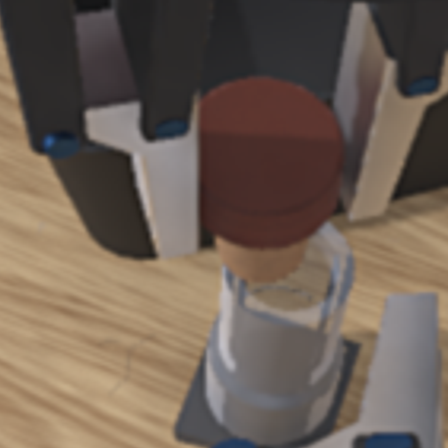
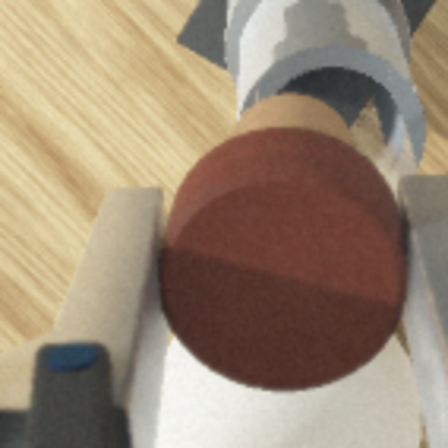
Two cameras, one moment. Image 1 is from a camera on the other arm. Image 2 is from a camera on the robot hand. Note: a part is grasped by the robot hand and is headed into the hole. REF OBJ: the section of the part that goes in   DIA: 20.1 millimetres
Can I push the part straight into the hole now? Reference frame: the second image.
No. Tilt the part's tail end 3.0 degrees right, pivoting on its leading end. Shift the part 6.0 mm right and 1.8 mm away from the camera. Then guide it straight in.
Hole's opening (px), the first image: (289, 266)
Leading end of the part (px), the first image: (262, 244)
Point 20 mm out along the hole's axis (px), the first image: (297, 219)
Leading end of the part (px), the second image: (290, 154)
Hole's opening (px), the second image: (331, 136)
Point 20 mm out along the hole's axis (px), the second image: (339, 190)
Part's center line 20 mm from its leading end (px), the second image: (286, 216)
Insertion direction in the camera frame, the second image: [-0.04, -0.41, 0.91]
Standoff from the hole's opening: 9.9 mm
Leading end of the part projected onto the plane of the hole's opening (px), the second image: (289, 129)
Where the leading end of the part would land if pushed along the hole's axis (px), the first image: (259, 266)
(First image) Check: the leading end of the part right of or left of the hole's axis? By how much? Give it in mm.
6.2 mm left
